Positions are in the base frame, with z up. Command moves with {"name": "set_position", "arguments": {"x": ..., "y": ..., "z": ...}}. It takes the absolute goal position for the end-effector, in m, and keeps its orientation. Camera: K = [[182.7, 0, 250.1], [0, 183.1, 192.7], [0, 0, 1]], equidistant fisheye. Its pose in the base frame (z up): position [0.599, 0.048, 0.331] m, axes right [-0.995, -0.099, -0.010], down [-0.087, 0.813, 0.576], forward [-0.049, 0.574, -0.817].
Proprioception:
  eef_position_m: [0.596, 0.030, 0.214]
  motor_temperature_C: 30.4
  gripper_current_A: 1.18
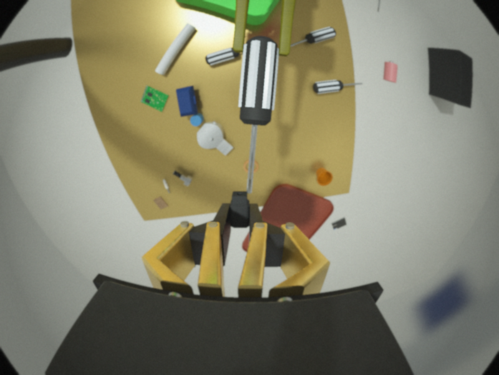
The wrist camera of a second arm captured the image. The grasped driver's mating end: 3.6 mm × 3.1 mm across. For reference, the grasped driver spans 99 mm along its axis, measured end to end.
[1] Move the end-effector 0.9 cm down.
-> {"name": "set_position", "arguments": {"x": 0.596, "y": 0.030, "z": 0.205}}
